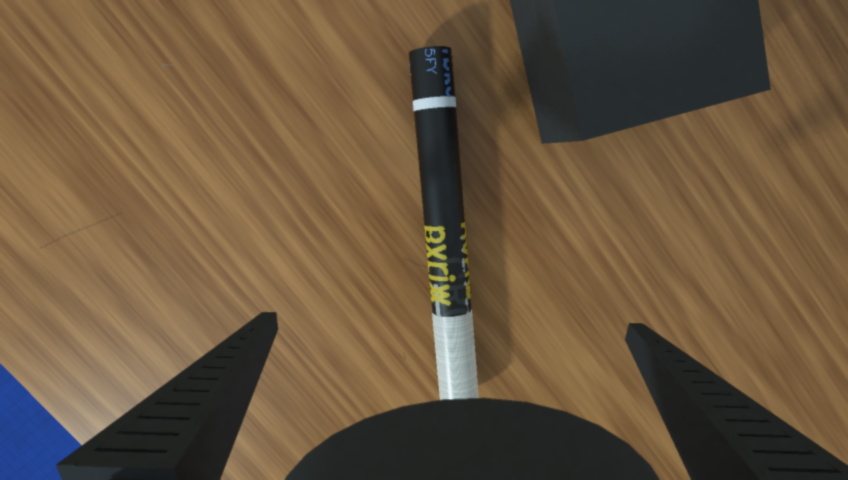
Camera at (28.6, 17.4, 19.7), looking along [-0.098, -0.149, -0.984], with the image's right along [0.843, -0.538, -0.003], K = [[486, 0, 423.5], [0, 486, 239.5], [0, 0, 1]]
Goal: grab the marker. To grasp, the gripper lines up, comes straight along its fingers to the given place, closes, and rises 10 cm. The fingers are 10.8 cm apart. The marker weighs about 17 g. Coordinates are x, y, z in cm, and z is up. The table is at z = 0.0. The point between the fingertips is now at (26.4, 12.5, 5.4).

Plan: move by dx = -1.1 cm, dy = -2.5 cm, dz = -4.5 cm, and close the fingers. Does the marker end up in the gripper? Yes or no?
Yes

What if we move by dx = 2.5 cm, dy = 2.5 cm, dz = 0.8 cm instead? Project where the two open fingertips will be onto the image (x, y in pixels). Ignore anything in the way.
(288, 211) and (674, 223)

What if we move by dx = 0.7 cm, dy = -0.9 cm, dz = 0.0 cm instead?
(310, 332) and (658, 342)

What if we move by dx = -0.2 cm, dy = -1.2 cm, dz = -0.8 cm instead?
(300, 346) and (627, 355)

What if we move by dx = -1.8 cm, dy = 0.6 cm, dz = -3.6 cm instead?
(257, 300) and (539, 309)

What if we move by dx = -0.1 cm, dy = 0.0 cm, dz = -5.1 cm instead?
(312, 279) and (574, 287)

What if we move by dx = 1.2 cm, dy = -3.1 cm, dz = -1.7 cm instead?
(371, 358) and (680, 367)
